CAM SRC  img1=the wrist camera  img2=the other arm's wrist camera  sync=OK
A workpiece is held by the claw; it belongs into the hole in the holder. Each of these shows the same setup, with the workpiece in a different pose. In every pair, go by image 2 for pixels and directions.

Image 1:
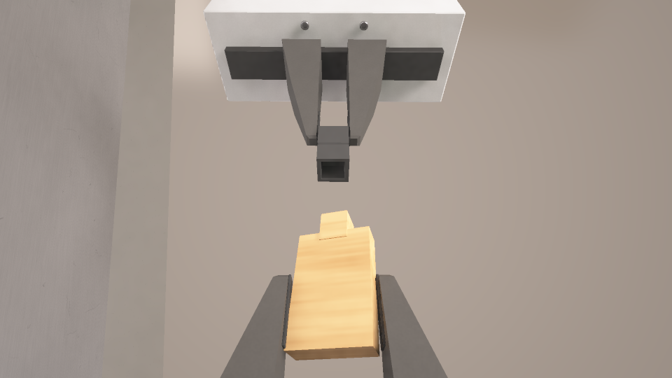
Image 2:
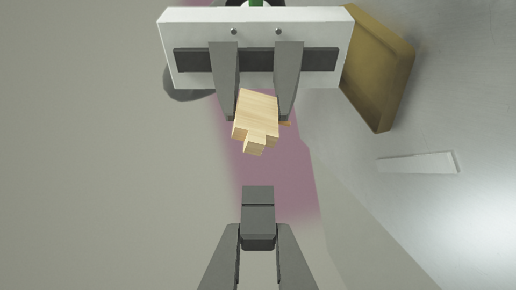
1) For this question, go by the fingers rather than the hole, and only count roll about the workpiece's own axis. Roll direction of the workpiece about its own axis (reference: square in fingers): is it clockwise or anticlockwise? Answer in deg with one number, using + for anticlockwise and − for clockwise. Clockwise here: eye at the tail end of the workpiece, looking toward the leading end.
17
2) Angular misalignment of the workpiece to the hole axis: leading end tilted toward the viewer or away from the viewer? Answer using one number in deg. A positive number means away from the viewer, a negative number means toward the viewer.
1
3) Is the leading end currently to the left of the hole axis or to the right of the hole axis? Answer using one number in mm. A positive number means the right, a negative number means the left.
-2.1
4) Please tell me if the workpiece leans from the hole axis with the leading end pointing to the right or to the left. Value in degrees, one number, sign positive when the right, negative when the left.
-2
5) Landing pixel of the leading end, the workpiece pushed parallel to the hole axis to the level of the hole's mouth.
(253, 192)

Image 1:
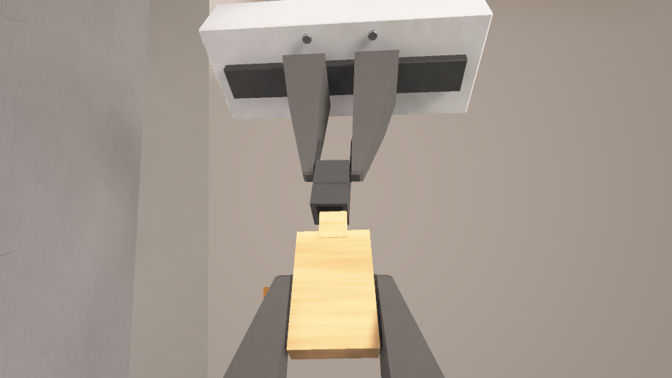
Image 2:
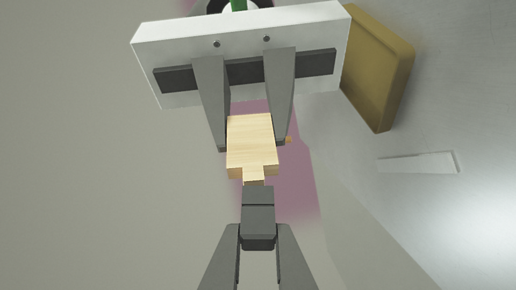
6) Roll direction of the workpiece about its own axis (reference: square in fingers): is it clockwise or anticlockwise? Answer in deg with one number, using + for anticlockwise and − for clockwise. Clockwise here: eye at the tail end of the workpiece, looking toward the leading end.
3
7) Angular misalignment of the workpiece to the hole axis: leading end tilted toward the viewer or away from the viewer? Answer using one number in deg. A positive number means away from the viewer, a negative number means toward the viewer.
2
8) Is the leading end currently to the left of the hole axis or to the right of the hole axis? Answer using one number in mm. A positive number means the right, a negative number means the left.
-1.8
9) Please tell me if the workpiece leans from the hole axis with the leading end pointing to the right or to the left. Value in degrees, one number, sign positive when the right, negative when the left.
4
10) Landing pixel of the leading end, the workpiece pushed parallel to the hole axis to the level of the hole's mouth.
(254, 192)

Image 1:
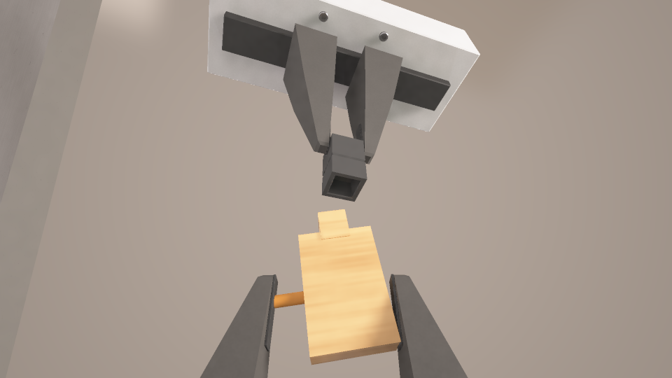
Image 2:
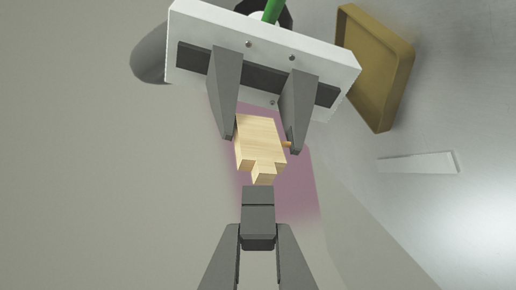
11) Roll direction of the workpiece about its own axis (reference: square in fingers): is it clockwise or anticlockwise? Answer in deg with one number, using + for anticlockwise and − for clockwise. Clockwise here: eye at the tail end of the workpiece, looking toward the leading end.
0
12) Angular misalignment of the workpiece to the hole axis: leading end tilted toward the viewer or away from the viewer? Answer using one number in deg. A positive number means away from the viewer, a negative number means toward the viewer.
1
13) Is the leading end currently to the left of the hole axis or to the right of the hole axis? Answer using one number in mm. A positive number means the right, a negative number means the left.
3.6
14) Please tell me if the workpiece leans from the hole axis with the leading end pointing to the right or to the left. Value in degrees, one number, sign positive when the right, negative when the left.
9
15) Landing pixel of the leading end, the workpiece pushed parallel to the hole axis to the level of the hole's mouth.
(265, 199)

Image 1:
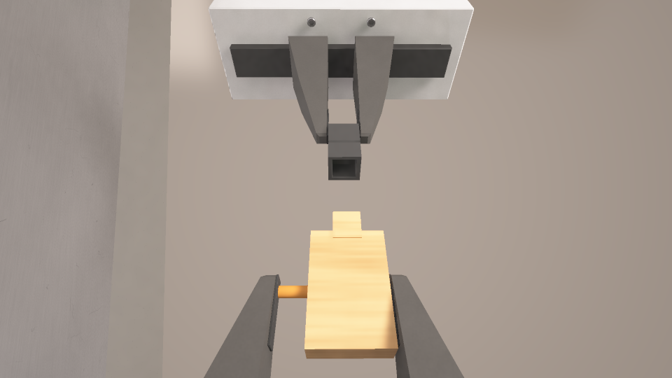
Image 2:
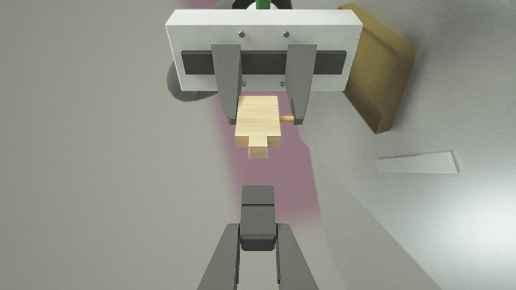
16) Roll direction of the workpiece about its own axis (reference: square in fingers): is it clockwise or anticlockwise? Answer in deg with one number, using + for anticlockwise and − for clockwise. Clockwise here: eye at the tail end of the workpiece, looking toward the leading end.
0
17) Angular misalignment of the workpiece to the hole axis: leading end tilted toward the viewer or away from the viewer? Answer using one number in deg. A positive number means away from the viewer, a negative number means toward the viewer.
0
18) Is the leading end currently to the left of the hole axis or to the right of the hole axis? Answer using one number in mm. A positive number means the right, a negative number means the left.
0.0
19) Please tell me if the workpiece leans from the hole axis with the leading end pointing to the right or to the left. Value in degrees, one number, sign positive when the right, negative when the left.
0
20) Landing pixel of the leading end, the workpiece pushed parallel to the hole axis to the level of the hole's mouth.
(258, 194)

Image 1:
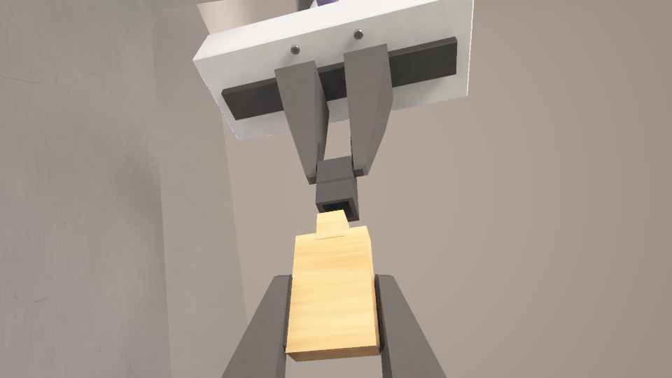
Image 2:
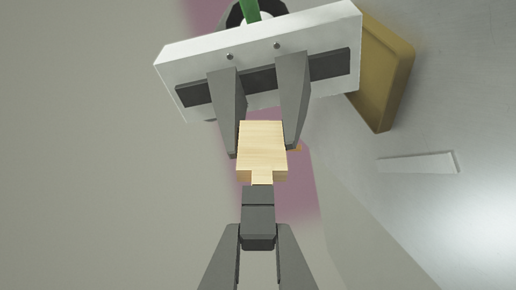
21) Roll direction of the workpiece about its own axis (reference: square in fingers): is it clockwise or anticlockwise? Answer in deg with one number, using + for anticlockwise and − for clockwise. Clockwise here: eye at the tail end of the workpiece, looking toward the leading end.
14
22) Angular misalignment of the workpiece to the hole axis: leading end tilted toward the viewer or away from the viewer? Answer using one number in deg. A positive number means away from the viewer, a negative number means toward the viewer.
-1
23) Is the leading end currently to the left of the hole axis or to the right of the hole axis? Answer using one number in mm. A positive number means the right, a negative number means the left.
1.9
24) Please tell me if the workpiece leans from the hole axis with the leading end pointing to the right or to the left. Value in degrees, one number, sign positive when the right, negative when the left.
0
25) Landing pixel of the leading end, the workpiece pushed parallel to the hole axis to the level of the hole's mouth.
(262, 194)

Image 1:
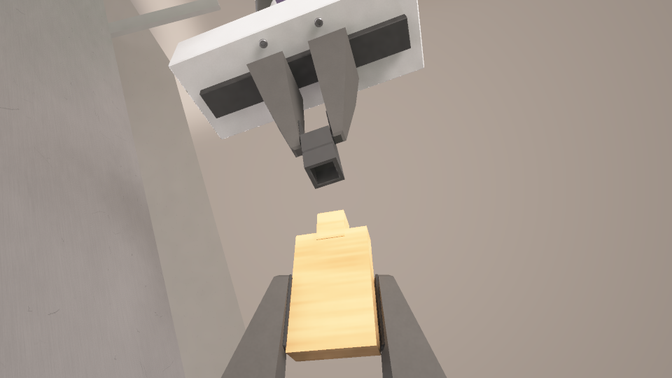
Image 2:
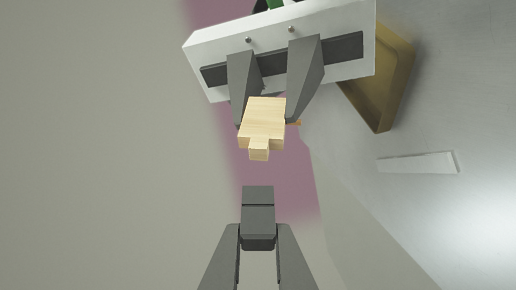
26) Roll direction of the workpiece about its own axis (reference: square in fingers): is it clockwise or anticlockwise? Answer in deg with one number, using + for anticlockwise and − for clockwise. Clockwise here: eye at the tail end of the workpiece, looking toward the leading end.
14
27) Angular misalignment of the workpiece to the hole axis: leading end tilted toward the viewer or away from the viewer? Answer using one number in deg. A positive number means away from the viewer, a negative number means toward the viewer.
1
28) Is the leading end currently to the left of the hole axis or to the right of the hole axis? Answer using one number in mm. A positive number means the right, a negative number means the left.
0.0
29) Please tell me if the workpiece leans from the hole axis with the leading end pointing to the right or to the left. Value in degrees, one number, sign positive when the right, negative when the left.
-8
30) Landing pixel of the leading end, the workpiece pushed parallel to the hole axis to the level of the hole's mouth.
(258, 194)
